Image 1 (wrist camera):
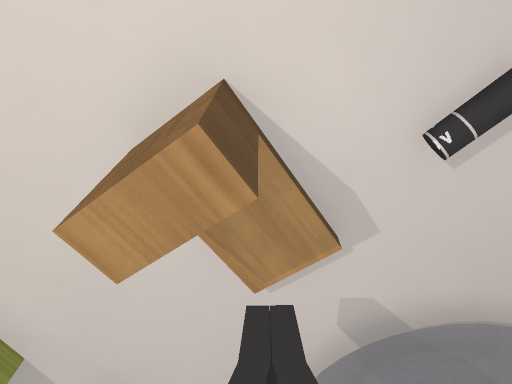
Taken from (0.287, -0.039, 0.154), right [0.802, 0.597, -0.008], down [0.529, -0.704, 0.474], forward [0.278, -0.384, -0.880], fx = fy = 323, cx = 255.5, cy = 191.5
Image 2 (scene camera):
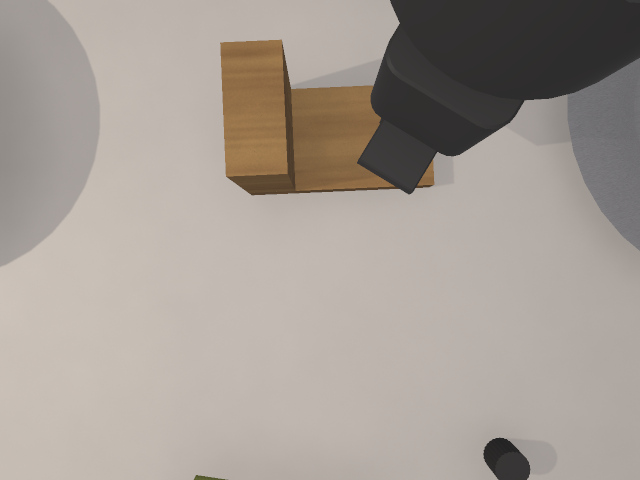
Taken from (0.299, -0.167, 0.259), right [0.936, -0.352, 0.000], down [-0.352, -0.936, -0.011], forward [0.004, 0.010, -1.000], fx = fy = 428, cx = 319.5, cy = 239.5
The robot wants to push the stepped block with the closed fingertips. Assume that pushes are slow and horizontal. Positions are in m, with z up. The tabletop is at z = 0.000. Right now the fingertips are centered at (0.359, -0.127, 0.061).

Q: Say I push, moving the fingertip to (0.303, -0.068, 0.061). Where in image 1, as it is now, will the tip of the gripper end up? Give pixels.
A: (244, 139)

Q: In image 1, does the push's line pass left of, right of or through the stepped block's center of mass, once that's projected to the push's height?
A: Right of it

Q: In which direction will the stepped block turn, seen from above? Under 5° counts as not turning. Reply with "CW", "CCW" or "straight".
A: CCW

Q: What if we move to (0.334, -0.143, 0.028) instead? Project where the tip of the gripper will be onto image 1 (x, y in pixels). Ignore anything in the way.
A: (209, 268)

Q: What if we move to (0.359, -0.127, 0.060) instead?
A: (269, 322)

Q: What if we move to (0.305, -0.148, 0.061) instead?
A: (131, 297)

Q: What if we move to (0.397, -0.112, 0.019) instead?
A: (338, 274)

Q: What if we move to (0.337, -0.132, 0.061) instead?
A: (219, 310)

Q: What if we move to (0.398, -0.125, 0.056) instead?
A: (339, 348)

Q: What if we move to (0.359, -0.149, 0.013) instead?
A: (243, 276)
